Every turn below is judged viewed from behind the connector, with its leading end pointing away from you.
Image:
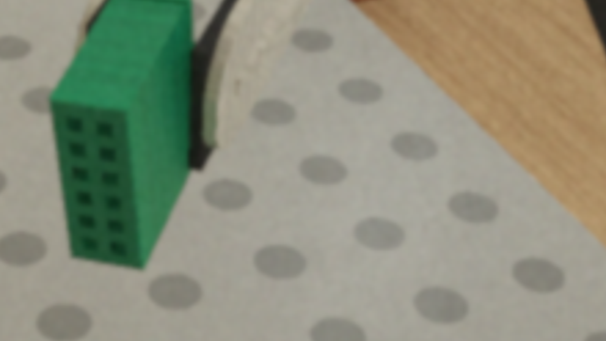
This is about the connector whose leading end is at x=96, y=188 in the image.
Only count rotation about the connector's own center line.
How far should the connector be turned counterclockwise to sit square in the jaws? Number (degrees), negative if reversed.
5
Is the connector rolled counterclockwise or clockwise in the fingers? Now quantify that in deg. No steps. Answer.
clockwise, 5°
